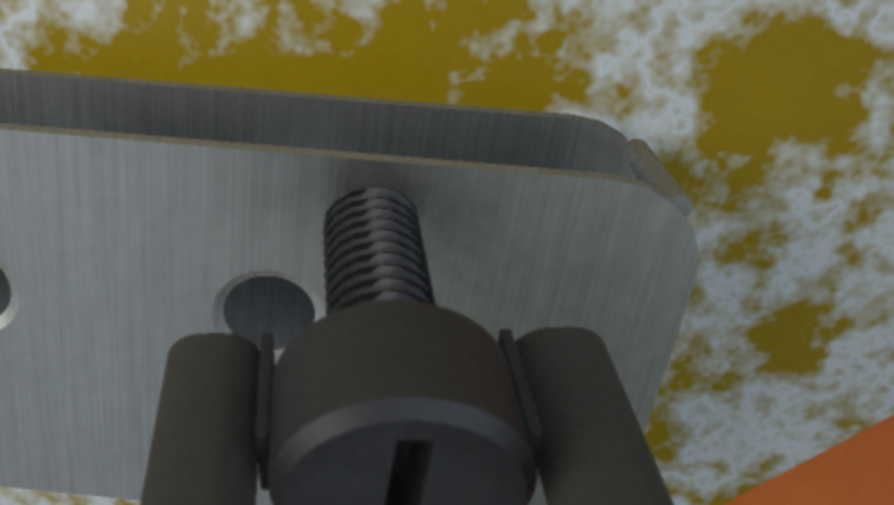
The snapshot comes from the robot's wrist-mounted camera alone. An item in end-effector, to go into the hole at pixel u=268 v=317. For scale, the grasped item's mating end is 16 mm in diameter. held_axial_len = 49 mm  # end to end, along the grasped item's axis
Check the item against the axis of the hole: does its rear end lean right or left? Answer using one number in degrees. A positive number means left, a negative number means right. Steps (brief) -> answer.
Tip at [370, 221]
30 mm back along its center line: [387, 364]
If it were straight, that would be at [376, 344]
The difference has a component of 13.1 px right
At about 7.64 px/mm, that's 13.1 / 7.64 = 1.7 mm
Its rear end leans asin(1.7 / 30) = 3° that way, so its tip points left
Final answer: -3
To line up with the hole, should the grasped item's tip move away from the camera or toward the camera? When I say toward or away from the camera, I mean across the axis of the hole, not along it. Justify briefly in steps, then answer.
Tip at [370, 221], hole at [268, 317]
Gap along the axis ≈ 3.2 mm
Pushed straight in, it lands at [369, 210]
Its miss has a component of 113.3 px toward the camera
Scale that way ≈ 4.71 px/mm
Offset = 113.3 / 4.71 = 24.1 mm
Final answer: away
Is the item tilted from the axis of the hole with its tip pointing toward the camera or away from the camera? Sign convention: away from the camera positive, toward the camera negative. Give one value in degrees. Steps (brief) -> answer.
If it were straight, the item would be seen about 32° from end-on
It's seen about 39° from end-on
Its rear end leans 39 - 32 = 7° away from the camera, so its tip points toward the camera
Final answer: -7
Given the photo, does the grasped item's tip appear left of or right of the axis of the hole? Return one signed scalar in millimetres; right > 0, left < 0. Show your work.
Tip at [370, 221], hole at [268, 317]
Gap along the axis ≈ 3.2 mm
Pushed straight in, it lands at [369, 210]
Its miss has a component of 94.5 px right
Scale that way ≈ 5.7 px/mm
Offset = 94.5 / 5.7 = 16.6 mm
Final answer: 16.6
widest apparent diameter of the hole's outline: 93 px
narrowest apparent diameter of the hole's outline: 74 px
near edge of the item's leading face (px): [373, 185]
